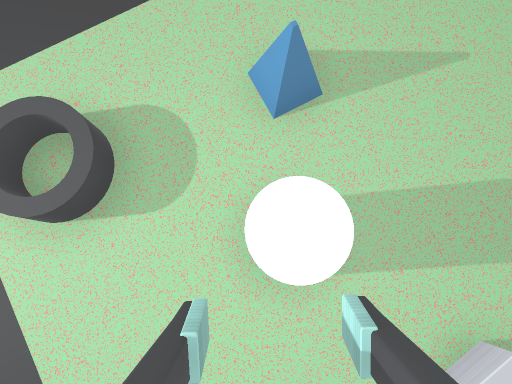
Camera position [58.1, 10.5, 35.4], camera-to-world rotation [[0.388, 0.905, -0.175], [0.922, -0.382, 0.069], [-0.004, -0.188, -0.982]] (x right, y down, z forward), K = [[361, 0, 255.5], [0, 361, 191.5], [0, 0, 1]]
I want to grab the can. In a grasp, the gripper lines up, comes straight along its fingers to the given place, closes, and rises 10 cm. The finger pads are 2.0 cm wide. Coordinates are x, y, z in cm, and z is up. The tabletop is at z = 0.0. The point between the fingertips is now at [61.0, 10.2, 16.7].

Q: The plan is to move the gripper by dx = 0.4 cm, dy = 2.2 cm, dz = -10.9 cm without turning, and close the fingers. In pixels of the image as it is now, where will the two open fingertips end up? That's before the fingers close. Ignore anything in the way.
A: [255, 291] and [338, 288]

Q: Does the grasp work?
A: No

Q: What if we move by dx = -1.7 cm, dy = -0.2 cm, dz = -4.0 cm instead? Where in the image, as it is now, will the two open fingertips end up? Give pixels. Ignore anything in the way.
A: [204, 283] and [312, 280]

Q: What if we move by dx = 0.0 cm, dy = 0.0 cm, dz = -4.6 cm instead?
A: [218, 307] and [324, 304]

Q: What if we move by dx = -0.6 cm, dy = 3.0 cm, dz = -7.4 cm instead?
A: [259, 277] and [352, 274]

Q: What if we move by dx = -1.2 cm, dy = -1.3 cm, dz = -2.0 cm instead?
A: [183, 302] and [302, 299]

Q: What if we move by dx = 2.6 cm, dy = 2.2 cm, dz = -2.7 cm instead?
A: [268, 340] and [385, 337]

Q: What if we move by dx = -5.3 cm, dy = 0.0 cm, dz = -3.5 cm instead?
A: [185, 228] and [292, 225]

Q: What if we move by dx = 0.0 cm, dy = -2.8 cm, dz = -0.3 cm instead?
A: [155, 342] and [288, 338]
